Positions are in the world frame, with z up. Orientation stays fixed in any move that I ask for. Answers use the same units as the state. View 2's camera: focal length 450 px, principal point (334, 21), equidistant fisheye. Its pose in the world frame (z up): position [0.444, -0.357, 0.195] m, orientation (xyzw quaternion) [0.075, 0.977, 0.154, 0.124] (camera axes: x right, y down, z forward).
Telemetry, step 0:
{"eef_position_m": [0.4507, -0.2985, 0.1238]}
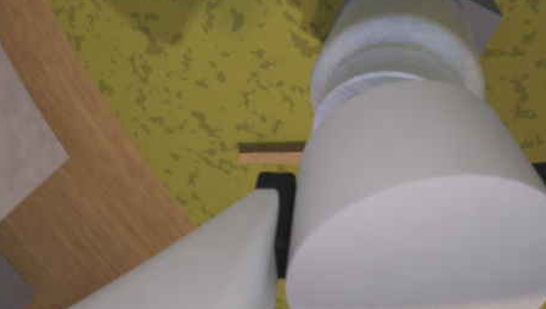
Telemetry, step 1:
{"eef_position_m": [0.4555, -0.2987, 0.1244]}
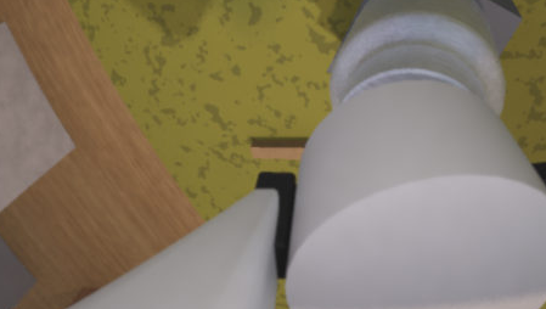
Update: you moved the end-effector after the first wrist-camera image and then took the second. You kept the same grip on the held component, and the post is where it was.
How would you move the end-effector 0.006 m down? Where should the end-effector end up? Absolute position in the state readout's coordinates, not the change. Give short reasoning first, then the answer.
Now at [0.4555, -0.2987, 0.1244]
Move by [0.0000, 0.0000, -0.0060]
x: 0.4555 + 0.0000 = 0.4555
y: -0.2987 + 0.0000 = -0.2987
z: 0.1244 - 0.0060 = 0.1184
Answer: [0.4555, -0.2987, 0.1184]
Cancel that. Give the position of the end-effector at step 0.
[0.4507, -0.2985, 0.1238]
